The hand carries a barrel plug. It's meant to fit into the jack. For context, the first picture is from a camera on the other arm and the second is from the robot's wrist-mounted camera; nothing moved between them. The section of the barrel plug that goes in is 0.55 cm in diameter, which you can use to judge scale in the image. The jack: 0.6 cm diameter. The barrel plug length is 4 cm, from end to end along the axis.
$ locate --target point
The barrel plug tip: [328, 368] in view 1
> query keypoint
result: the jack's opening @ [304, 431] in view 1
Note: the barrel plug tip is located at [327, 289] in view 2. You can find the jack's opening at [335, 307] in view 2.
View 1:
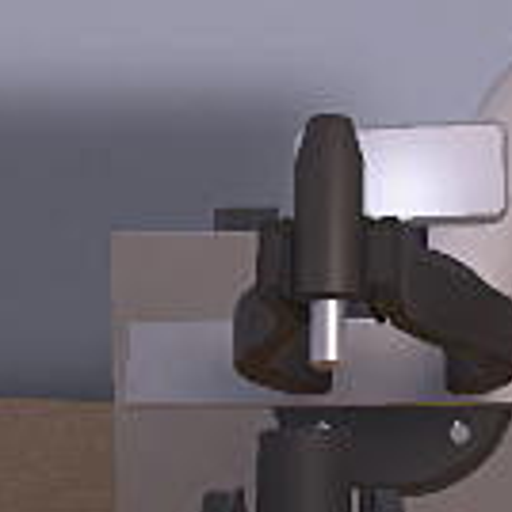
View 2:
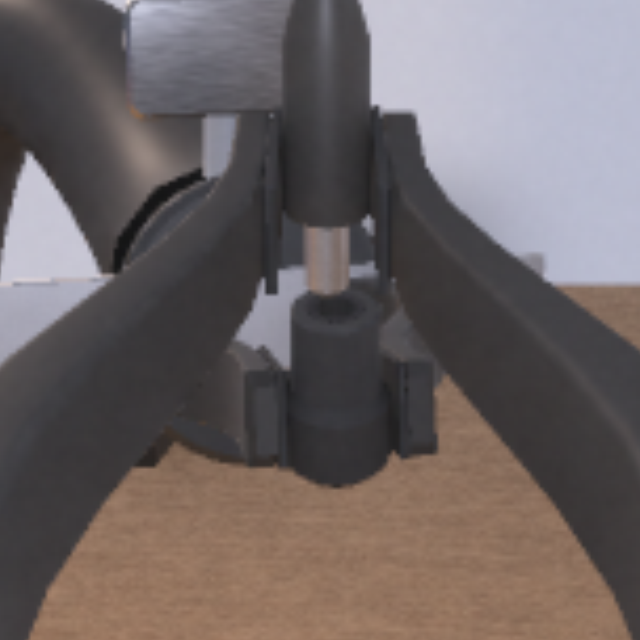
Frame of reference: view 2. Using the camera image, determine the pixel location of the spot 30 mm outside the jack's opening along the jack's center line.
[334, 106]
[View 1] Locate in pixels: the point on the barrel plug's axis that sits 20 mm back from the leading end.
[329, 242]
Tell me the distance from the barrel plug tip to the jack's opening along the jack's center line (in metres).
0.0110
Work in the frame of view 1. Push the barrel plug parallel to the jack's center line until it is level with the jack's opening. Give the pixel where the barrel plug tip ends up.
[327, 440]
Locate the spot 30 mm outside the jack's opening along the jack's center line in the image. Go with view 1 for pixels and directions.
[306, 223]
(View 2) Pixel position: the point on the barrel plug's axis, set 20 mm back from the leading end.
[326, 141]
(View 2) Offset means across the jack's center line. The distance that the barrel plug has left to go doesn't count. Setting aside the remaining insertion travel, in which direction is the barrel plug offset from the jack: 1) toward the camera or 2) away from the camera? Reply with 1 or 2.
1
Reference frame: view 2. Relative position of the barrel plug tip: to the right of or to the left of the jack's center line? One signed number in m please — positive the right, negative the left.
-0.0011
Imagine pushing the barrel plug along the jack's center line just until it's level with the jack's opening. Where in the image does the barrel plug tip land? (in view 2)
[327, 367]
